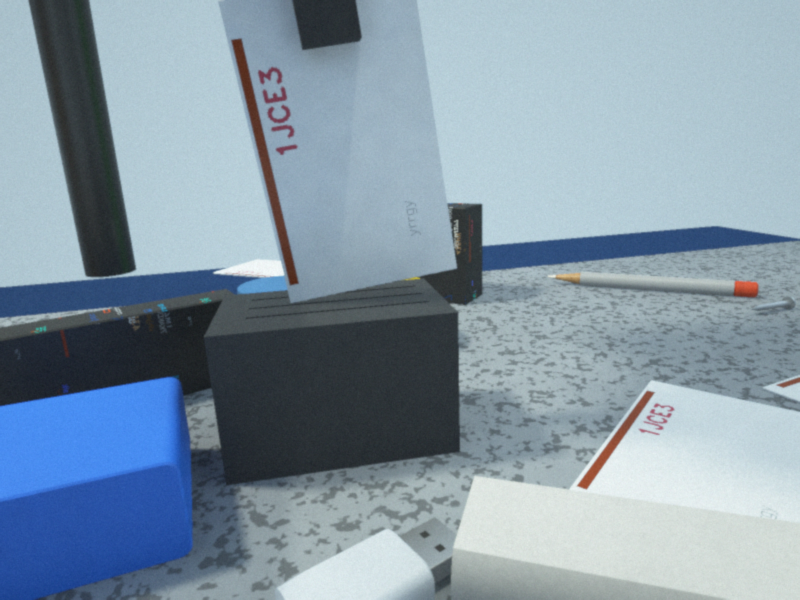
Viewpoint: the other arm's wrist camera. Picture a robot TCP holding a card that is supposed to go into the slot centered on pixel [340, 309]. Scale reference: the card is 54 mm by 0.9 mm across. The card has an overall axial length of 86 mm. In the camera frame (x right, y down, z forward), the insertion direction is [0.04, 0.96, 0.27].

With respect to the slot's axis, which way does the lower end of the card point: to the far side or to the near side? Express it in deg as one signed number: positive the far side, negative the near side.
-1
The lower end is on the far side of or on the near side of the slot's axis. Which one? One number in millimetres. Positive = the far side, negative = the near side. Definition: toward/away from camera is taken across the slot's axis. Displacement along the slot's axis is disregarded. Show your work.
Lower end at (375,285), slot at (340,309)
Gap along the axis ≈ 3.6 mm
Pushed straight in, it lands at (375,296)
Its miss has a component of 10.6 px to the far side
Scale that way ≈ 0.88 px/mm
Offset = 10.6 / 0.88 = 12.0 mm
Answer: +12.0
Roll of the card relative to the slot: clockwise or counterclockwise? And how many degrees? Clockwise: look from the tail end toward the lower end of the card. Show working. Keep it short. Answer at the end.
Across its lower end, its midline runs from (295,302) to (452,269)
Matched to the slot, that would run from (295,302) to (452,268)
So it's rolled about 1° clockwise
Answer: clockwise, 1°
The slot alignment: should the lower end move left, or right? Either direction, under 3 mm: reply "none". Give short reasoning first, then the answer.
Lower end at (375,285), slot at (340,309)
Gap along the axis ≈ 3.6 mm
Pushed straight in, it lands at (375,296)
Its miss has a component of 36.3 px right
Scale that way ≈ 3.25 px/mm
Offset = 36.3 / 3.25 = 11.2 mm
Answer: left
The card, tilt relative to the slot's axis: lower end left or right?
right
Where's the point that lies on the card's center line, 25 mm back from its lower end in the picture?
(360,207)
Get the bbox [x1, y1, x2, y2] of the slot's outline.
[249, 301, 426, 318]
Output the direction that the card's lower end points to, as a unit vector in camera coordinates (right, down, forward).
[0.17, 0.95, 0.27]
